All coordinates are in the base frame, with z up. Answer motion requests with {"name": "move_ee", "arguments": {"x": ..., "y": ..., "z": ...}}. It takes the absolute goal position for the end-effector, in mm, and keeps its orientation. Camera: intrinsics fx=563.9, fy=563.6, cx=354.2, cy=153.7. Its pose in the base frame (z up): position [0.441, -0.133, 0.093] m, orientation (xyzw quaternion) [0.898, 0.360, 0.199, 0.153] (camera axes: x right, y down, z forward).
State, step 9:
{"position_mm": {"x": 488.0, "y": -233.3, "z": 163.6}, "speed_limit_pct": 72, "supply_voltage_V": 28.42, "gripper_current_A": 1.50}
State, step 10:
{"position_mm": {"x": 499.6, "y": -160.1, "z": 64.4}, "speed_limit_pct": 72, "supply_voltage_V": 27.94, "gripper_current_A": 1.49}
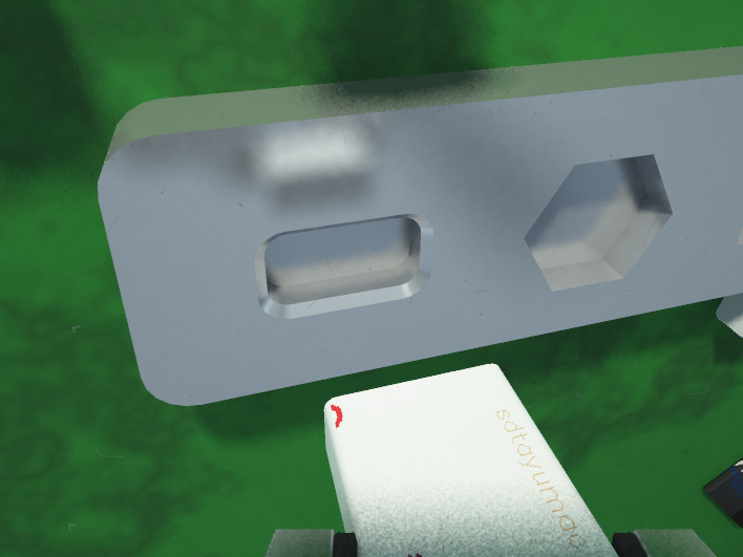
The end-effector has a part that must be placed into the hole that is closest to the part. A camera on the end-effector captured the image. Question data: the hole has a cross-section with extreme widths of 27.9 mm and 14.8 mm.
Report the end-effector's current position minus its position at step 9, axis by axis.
{"x": 11.6, "y": 73.2, "z": -99.2}

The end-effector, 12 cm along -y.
{"name": "move_ee", "arguments": {"x": 499.6, "y": -280.1, "z": 64.4}}
